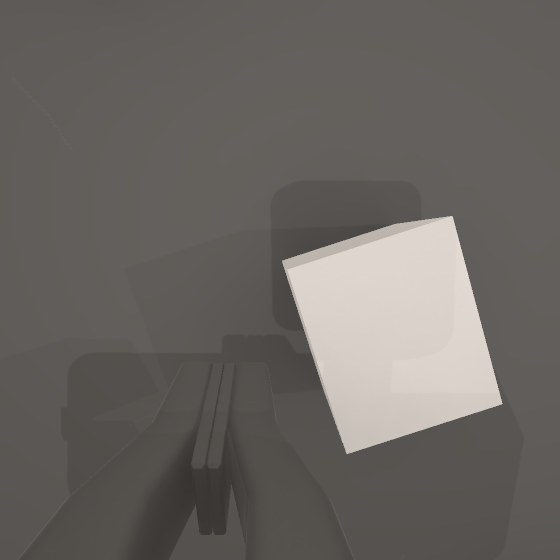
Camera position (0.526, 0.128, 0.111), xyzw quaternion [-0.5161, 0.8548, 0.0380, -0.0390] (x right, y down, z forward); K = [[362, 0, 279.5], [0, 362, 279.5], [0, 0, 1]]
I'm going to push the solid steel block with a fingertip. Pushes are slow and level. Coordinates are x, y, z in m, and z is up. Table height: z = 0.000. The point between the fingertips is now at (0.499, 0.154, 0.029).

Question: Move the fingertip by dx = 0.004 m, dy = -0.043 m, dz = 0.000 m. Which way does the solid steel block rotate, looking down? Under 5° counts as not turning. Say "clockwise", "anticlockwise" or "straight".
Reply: clockwise

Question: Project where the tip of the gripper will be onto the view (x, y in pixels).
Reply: (381, 296)
